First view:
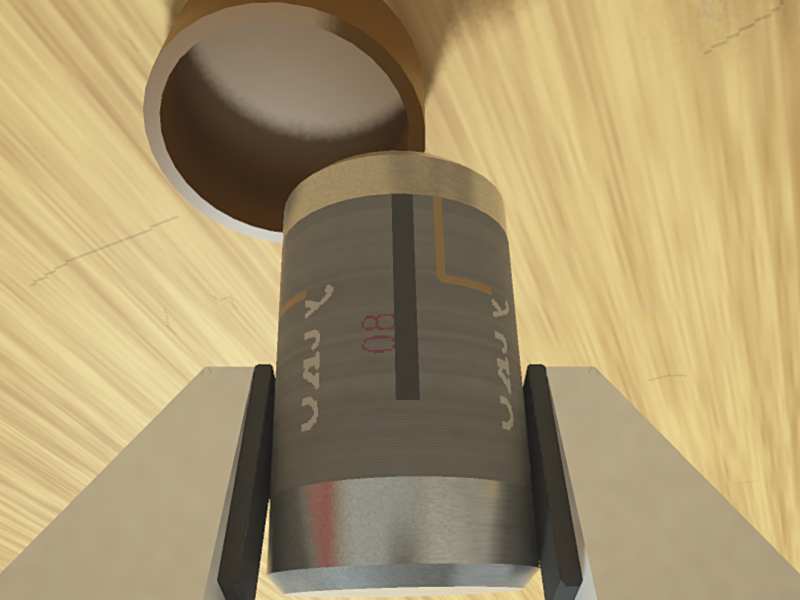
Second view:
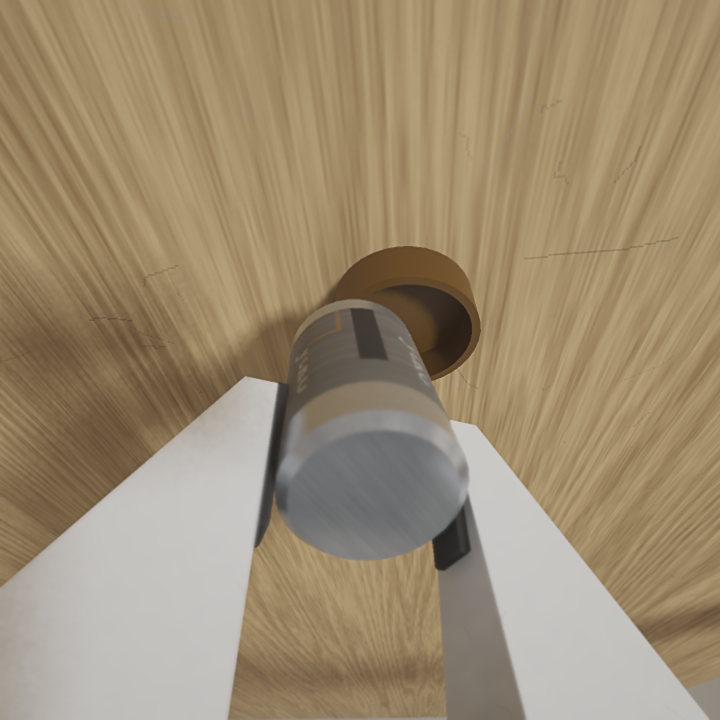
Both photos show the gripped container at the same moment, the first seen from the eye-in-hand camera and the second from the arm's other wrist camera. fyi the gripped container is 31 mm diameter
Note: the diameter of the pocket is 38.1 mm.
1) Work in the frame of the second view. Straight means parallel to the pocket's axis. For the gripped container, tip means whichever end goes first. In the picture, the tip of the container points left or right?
left
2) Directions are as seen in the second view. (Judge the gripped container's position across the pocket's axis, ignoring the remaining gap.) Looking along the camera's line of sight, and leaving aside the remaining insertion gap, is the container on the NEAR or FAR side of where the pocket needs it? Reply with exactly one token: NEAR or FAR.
NEAR
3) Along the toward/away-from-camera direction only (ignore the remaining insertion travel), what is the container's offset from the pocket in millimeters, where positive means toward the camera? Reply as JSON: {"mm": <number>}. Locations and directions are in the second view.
{"mm": 8.2}
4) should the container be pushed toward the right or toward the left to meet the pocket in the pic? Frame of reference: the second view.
toward the right
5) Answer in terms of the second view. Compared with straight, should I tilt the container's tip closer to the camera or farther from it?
Closer to the camera.
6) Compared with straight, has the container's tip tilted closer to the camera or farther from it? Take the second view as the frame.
Farther from the camera.
